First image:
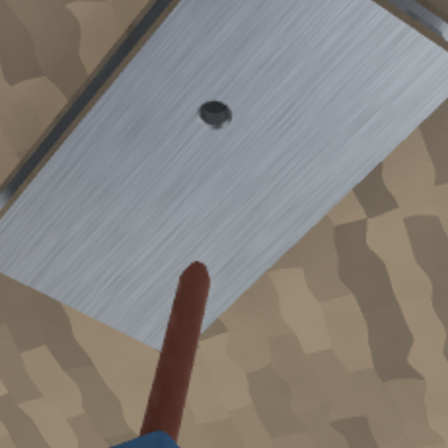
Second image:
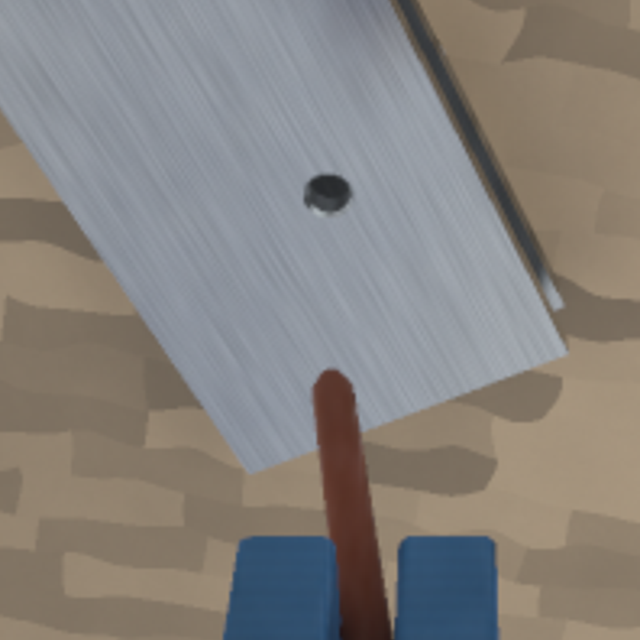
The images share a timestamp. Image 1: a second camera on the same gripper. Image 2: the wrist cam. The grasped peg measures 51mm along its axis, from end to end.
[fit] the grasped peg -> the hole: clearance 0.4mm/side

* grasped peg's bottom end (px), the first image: (197, 268)
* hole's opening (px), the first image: (214, 115)
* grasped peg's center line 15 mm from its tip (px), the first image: (180, 341)
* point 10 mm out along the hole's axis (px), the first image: (212, 149)
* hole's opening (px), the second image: (328, 195)
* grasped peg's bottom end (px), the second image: (331, 379)
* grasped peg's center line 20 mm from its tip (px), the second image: (345, 484)
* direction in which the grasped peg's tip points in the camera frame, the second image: [-0.15, -0.54, 0.83]
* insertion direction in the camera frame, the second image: [-0.01, -0.59, 0.80]
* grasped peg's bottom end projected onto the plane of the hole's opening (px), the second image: (350, 195)
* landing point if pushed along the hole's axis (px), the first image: (206, 104)
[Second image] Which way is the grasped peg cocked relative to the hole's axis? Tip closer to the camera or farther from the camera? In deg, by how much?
4 degrees farther
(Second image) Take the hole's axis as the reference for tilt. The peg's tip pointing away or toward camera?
away
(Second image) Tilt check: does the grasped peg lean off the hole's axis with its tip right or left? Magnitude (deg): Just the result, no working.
7 degrees left
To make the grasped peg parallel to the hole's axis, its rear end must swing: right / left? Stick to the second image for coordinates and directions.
left
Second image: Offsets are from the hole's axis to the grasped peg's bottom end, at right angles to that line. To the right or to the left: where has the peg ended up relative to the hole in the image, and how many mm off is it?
To the right, 2.8 mm
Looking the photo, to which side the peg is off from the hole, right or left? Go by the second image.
Right
